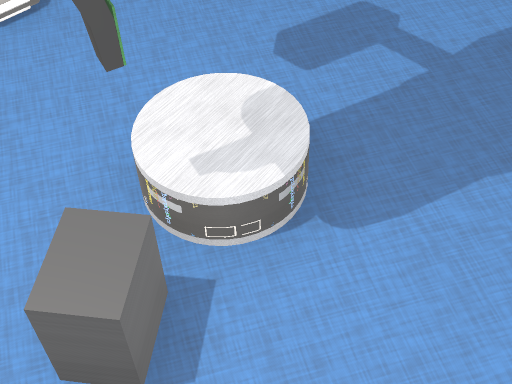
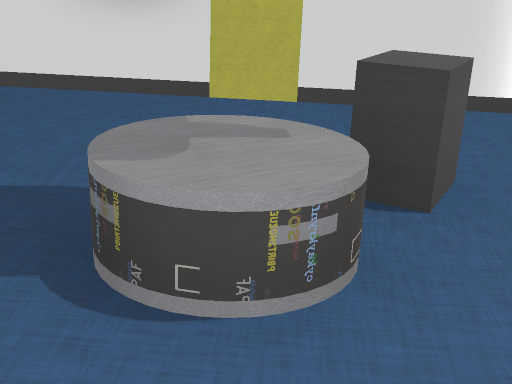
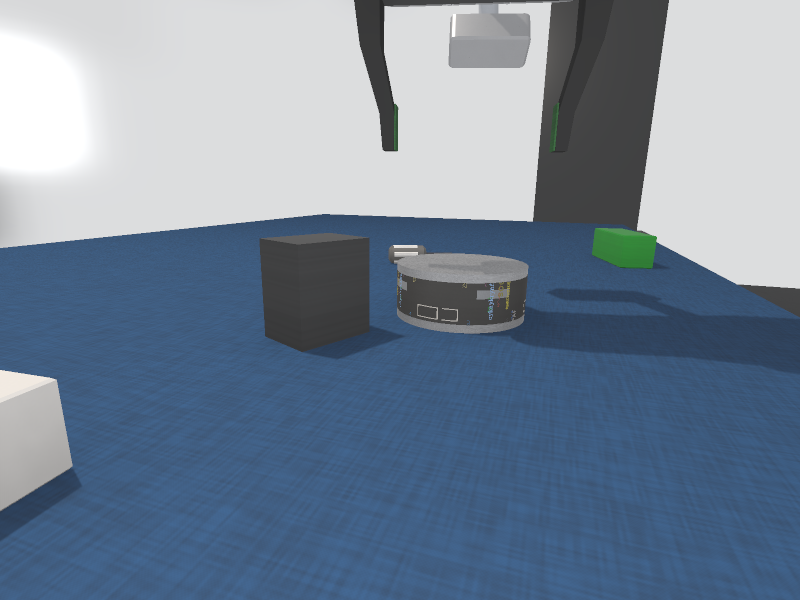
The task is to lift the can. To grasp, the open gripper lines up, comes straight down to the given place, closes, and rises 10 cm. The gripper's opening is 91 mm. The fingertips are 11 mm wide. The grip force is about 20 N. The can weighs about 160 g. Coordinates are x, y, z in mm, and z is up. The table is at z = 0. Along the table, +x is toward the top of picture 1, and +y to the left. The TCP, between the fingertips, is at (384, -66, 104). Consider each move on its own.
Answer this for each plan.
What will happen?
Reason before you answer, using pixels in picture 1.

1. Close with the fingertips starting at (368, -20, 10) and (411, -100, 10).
Open fingertips: (142, 206) and (306, 139)
Their height above the table: 10 mm
Way in: clear.
The fingers overlap it by 25 mm from their tips.
Width at the pads: 84 mm
Once gripped, the pads press on it head-on.
Weight: about 160 g
Center of mass: (222, 155), 5 mm horizontally from the middle of where it's gripped
The pads can hold that.
Answer: It's held firmly, and lifts cleanly.

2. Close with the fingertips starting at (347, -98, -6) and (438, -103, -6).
Open fingertips: (305, 258) and (309, 125)
Their height above the table: -6 mm
Way in: a finger hits the table at (299, 118).
Answer: A finger hits the table on the way in.
